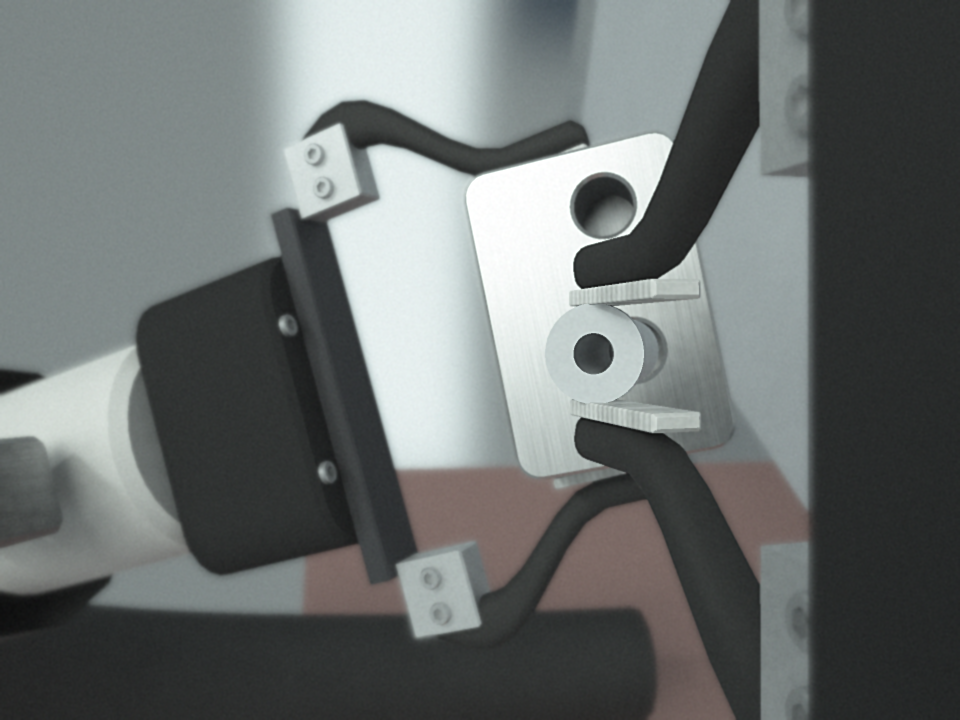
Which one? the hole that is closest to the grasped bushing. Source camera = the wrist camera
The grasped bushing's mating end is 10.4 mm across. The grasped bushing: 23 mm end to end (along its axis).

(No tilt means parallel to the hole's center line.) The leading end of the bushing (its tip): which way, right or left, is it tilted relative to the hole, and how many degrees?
Right, 9°
